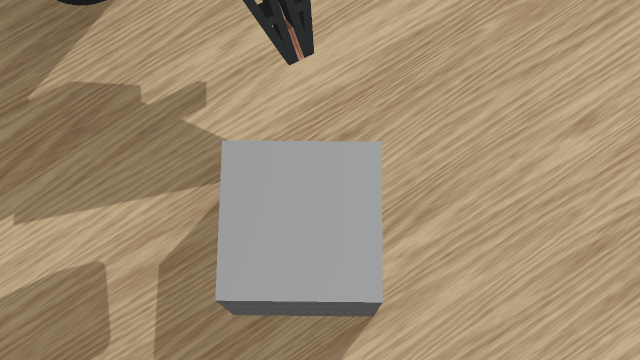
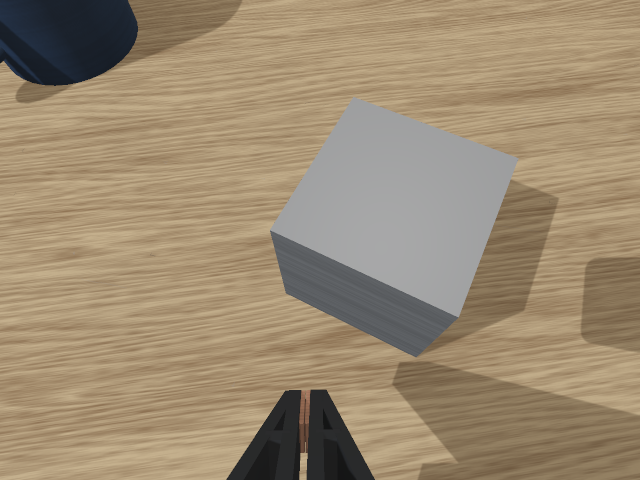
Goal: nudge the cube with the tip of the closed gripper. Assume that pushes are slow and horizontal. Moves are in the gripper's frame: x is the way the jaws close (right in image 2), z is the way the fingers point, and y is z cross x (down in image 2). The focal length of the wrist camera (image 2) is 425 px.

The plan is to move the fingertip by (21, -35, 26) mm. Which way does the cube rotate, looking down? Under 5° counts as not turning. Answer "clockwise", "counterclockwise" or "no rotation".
no rotation

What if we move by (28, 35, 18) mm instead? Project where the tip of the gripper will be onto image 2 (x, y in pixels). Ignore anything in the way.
(398, 469)

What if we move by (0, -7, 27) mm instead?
(306, 337)

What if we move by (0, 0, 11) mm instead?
(307, 382)

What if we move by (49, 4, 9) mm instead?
(477, 396)

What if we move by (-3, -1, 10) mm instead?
(296, 380)
